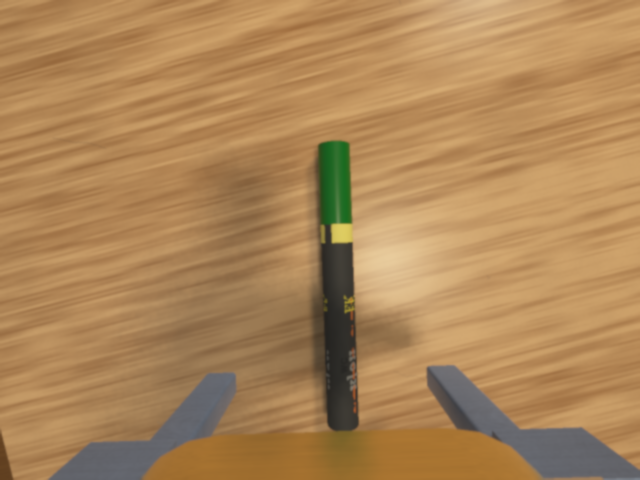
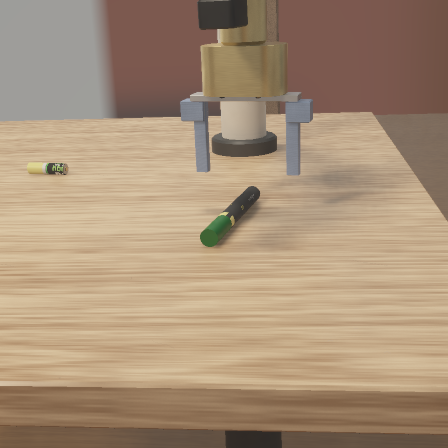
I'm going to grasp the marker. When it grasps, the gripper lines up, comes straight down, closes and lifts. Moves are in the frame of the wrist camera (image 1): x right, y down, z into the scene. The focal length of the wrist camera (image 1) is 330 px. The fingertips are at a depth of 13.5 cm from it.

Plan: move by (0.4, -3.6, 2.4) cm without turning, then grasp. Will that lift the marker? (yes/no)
no
